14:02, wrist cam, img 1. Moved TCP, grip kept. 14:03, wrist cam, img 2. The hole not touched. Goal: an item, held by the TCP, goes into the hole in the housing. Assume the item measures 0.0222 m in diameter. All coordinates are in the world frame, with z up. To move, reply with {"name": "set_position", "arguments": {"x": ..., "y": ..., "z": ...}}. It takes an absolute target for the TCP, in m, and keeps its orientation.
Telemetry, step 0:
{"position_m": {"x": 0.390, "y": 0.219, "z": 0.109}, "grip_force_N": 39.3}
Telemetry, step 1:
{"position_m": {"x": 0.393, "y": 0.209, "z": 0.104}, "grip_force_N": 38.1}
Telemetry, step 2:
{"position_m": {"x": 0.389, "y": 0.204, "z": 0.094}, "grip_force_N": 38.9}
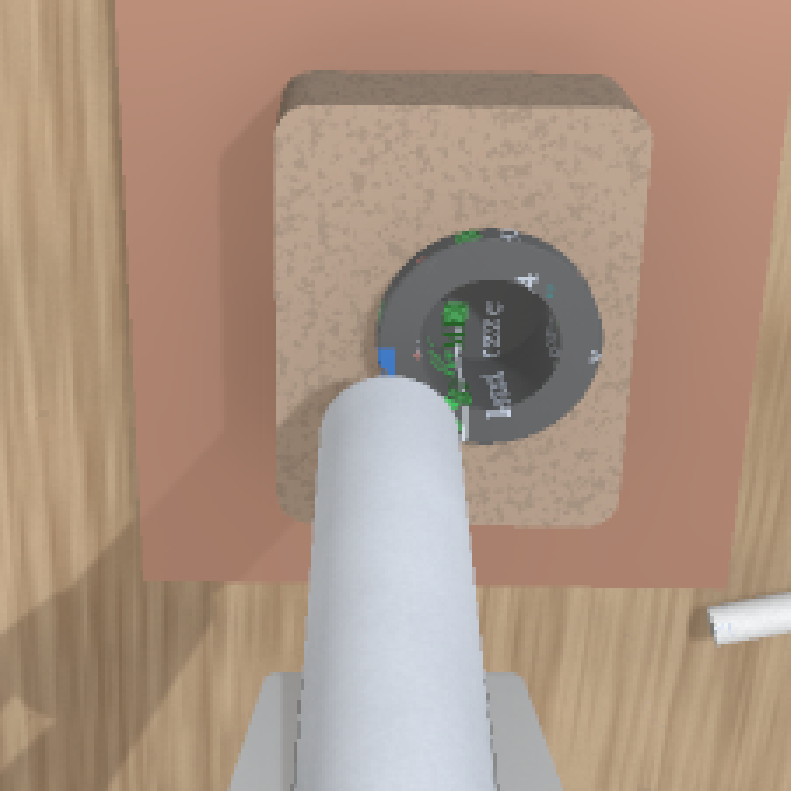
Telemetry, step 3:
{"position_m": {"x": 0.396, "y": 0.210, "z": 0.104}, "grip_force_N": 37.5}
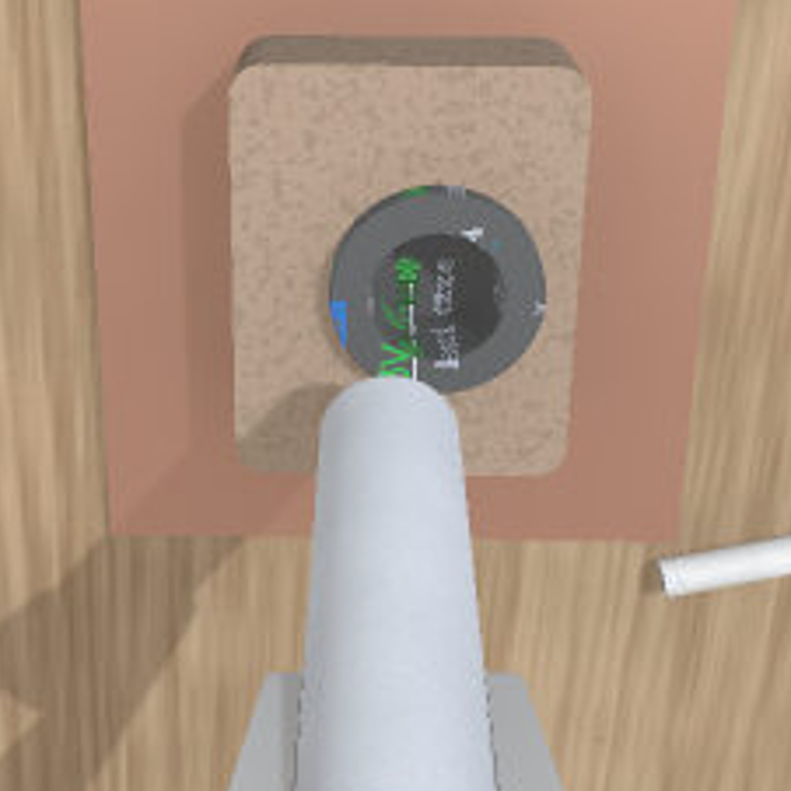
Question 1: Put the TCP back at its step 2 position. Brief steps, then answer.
Now at {"x": 0.396, "y": 0.210, "z": 0.104}
Move by {"x": -0.007, "y": -0.006, "z": -0.010}
x: 0.396 - 0.007 = 0.389
y: 0.210 - 0.006 = 0.204
z: 0.104 - 0.010 = 0.094
So: {"name": "set_position", "arguments": {"x": 0.389, "y": 0.204, "z": 0.094}}
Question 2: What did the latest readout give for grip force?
37.5 N
